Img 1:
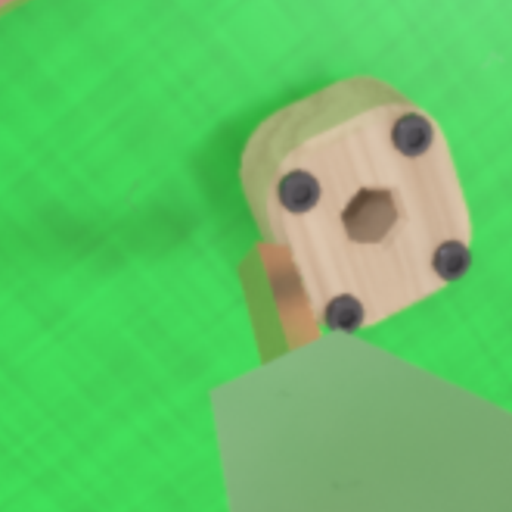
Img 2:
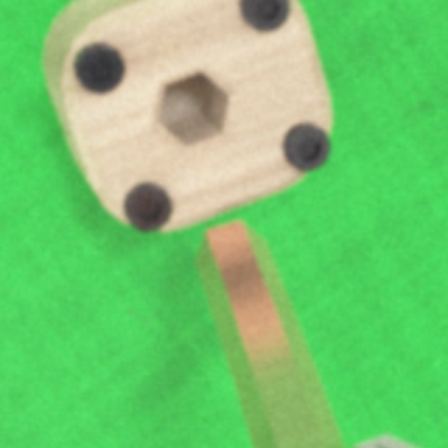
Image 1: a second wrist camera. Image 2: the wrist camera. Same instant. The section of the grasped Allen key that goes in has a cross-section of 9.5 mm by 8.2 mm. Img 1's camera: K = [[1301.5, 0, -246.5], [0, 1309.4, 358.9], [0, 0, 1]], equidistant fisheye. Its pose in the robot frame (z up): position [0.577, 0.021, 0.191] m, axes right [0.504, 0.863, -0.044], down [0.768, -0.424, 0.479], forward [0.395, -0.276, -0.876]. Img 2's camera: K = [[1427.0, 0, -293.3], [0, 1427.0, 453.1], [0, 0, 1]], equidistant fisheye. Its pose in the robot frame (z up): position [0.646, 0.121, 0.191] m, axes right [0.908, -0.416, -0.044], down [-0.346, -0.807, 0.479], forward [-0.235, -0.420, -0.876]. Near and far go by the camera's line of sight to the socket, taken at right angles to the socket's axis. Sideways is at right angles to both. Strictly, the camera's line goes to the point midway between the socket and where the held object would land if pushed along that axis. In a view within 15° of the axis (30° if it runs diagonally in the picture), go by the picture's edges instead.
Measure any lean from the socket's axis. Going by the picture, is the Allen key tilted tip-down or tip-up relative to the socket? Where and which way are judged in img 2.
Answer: tip-up
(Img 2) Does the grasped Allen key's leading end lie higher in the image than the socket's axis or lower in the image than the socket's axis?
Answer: lower
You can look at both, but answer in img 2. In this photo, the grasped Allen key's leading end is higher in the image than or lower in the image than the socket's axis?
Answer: lower
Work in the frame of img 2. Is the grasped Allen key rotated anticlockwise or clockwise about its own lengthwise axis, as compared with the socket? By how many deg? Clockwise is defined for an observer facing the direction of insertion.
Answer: clockwise, 0.1 degrees
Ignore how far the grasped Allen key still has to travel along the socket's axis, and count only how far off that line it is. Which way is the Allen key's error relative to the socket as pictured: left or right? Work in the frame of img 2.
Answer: Right
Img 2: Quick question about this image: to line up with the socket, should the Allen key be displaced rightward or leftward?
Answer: It should be displaced leftward.
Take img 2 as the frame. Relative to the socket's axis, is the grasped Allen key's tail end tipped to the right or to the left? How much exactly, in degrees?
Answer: left, 3.6 degrees
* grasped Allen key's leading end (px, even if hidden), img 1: (267, 269)
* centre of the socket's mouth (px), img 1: (372, 218)
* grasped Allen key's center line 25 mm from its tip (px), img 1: (289, 341)
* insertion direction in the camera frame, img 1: [0.04, -0.48, 0.88]
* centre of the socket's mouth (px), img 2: (196, 111)
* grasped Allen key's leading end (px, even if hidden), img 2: (229, 249)
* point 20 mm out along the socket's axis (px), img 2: (244, 159)
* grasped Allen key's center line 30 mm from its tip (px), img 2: (279, 391)
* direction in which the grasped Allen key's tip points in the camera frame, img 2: [0.11, -0.64, 0.76]
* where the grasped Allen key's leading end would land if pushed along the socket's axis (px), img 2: (225, 243)
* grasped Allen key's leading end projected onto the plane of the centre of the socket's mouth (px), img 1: (263, 262)
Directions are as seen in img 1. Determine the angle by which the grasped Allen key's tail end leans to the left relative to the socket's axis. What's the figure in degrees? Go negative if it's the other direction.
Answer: 6.0
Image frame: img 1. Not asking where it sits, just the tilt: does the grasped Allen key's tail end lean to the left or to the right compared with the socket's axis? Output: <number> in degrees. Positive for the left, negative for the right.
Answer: 6.0
